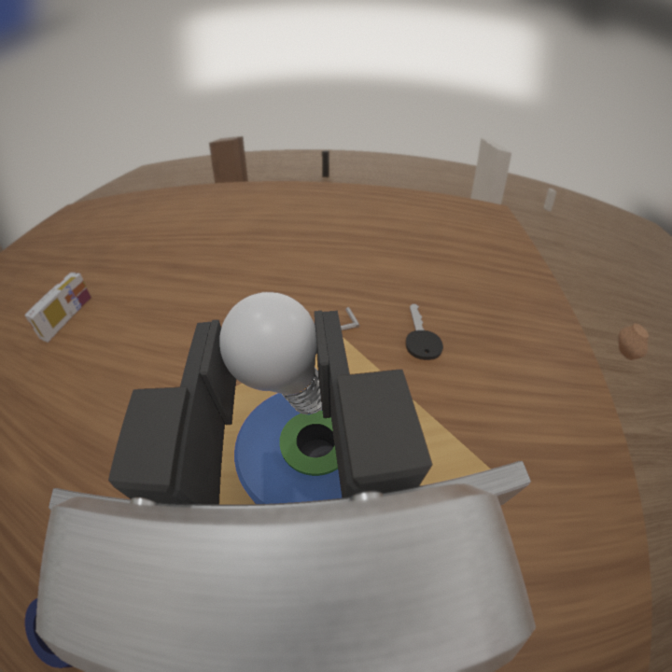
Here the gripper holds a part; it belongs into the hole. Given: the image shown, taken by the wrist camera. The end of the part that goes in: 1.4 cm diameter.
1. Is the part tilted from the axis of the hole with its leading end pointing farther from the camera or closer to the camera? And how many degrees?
farther, 1°
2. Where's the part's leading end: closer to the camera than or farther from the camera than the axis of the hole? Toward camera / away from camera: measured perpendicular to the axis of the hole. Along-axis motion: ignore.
farther
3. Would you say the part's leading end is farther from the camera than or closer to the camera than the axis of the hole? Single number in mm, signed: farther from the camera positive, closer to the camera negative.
4
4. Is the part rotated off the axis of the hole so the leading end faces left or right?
right
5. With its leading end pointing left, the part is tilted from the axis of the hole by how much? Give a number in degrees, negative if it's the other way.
-20
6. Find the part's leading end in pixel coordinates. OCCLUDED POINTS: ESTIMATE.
(311, 397)
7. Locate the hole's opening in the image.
(315, 440)
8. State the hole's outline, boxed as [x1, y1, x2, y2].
[296, 423, 335, 457]
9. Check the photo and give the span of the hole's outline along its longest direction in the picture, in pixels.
39 px
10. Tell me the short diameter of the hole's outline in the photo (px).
34 px
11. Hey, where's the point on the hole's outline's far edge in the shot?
(313, 423)
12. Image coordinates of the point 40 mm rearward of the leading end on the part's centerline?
(251, 318)
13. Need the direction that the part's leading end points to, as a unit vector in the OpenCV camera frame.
[0.34, 0.64, 0.69]
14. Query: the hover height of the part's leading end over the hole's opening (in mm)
23 mm
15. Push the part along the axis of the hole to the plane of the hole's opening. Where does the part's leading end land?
(315, 430)
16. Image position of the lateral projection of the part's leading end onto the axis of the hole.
(312, 408)
